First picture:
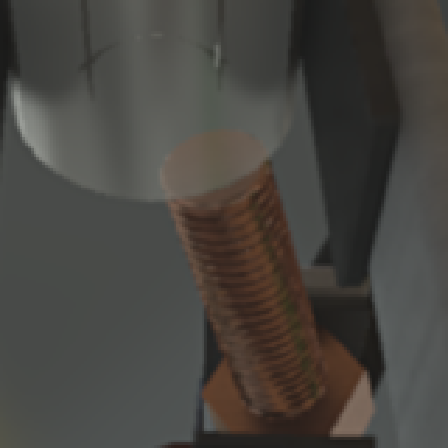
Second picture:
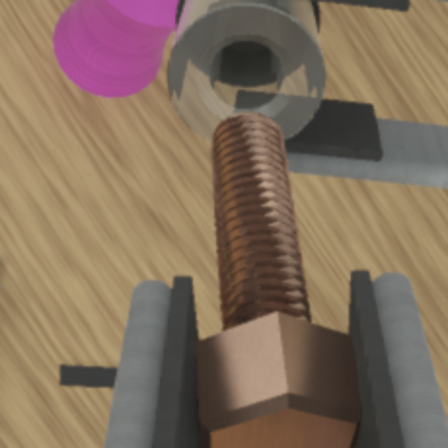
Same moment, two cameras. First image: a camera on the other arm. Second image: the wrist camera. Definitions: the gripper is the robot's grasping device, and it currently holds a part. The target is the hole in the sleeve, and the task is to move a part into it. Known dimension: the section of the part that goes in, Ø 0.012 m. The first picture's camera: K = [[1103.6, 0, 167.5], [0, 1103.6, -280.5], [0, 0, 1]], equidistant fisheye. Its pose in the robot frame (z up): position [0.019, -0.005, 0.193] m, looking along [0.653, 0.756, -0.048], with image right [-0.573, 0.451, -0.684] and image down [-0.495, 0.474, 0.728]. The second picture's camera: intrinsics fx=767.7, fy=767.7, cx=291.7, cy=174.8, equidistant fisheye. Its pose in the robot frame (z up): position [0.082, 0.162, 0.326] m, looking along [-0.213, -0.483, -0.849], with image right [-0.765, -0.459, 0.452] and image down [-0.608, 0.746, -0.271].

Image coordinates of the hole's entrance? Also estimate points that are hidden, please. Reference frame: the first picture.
(155, 94)
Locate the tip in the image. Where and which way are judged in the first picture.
(213, 165)
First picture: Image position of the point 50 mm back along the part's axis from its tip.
(291, 409)
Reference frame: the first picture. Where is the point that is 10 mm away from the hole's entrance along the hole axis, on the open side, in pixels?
(156, 159)
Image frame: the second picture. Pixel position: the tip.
(246, 138)
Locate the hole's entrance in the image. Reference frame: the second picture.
(246, 80)
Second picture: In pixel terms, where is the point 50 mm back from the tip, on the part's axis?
(277, 410)
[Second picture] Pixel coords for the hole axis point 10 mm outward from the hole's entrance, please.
(245, 104)
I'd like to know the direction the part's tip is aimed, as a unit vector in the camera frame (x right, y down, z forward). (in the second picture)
[-0.11, -0.68, 0.72]
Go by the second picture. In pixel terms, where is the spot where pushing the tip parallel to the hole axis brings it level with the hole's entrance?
(247, 111)
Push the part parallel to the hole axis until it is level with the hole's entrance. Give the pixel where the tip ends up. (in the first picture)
(215, 97)
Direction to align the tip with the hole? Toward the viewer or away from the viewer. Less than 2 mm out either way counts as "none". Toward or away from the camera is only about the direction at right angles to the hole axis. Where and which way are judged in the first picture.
none
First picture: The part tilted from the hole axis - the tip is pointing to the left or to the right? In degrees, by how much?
left, 13°
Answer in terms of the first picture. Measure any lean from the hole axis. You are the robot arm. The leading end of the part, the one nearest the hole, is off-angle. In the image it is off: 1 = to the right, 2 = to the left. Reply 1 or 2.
2
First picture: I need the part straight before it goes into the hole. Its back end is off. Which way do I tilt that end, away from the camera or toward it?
Away from the camera.
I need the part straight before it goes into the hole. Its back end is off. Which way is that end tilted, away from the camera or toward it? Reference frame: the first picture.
Toward the camera.
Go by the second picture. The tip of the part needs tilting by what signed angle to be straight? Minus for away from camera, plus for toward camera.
-13°
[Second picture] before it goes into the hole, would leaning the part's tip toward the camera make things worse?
yes
